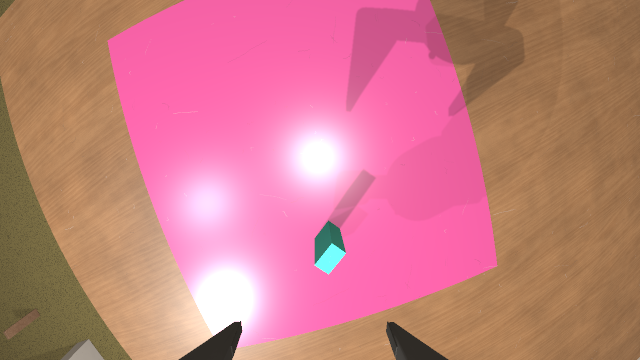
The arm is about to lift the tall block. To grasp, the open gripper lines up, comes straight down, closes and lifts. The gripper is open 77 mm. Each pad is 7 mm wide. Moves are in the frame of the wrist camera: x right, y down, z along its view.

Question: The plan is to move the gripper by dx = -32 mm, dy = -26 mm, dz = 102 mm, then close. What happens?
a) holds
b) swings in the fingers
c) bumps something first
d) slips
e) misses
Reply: c

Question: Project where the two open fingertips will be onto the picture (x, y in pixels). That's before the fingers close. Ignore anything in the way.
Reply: (231, 242) and (323, 244)

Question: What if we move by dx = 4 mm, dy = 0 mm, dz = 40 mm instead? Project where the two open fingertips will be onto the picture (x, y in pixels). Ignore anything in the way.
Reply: (261, 300) and (380, 299)
